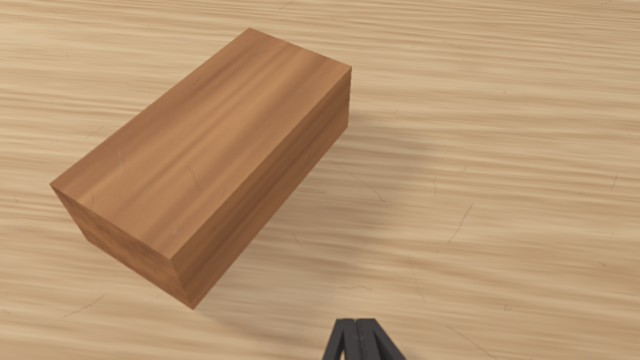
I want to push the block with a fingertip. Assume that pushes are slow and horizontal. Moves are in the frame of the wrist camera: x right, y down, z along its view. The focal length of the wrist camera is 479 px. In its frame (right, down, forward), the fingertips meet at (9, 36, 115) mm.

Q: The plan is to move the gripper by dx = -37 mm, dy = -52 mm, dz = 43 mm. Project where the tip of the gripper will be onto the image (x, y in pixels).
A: (234, 130)

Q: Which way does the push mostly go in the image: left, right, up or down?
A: up

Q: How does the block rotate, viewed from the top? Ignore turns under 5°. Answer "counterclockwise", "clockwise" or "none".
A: counterclockwise

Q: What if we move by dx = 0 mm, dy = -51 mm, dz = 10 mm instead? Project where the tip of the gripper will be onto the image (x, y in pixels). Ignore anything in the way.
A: (352, 120)

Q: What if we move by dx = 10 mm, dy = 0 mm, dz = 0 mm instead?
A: (399, 327)

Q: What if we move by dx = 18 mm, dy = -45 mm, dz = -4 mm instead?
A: (434, 141)
